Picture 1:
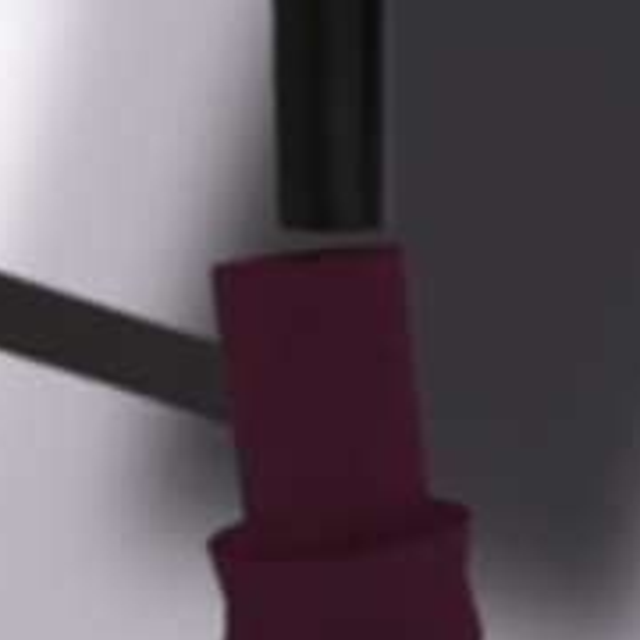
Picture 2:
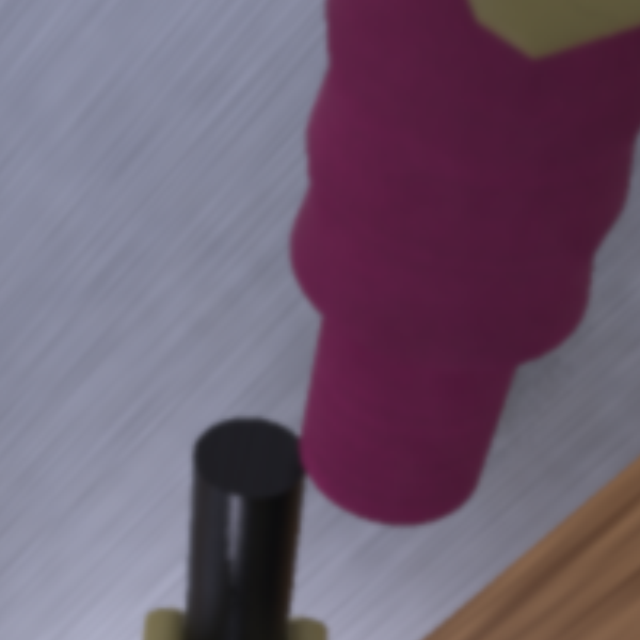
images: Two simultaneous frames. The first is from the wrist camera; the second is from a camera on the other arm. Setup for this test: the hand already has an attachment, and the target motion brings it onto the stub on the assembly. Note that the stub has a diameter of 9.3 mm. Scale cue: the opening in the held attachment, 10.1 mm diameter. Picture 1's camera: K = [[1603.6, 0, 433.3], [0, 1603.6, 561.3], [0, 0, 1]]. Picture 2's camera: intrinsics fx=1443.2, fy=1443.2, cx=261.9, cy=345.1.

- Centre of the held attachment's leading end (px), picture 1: (305, 254)
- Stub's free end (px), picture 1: (332, 226)
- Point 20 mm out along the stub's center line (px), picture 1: (334, 462)
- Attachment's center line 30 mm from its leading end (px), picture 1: (351, 631)
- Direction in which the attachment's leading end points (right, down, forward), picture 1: [-0.10, -0.96, -0.25]
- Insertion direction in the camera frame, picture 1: [0.01, -0.95, -0.30]
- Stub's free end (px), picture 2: (250, 456)
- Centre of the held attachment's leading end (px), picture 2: (390, 453)
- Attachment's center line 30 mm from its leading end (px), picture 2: (464, 163)
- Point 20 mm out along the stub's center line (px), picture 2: (266, 255)
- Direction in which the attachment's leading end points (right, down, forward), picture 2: [-0.10, 0.69, 0.72]
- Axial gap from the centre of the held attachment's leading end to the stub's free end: 1.0 mm
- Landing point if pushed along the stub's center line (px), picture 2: (388, 462)
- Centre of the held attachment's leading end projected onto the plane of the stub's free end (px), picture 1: (305, 241)

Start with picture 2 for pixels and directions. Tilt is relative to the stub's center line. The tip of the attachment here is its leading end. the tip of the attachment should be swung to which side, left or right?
right

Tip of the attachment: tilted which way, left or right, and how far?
3° to the left

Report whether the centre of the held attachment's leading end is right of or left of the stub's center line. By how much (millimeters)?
Right, 11.1 mm

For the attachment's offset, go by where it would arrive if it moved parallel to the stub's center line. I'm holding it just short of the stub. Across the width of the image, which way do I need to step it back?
To the left.

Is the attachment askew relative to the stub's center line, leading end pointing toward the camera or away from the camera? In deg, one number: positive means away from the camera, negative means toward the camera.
7

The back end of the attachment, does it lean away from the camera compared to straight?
No

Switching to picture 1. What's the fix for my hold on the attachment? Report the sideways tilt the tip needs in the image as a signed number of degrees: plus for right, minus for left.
6°

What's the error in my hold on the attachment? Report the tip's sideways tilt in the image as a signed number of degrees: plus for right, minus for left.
-6°
